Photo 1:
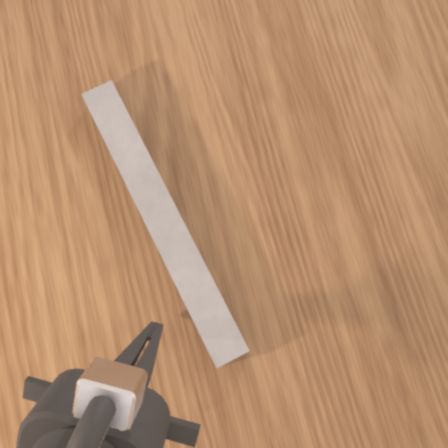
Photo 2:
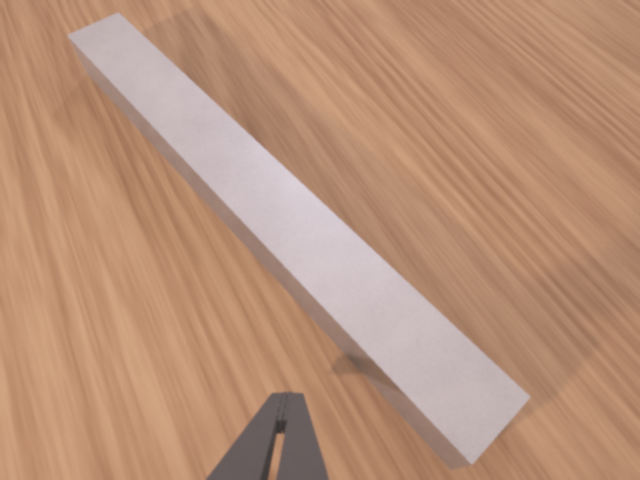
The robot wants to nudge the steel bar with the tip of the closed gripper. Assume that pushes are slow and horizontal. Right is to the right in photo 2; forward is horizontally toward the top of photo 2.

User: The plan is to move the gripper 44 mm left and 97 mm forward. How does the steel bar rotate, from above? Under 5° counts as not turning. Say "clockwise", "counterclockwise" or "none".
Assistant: none

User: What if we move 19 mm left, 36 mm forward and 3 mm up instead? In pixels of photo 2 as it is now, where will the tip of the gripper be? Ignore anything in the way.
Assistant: (241, 297)

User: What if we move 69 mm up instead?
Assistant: (271, 332)
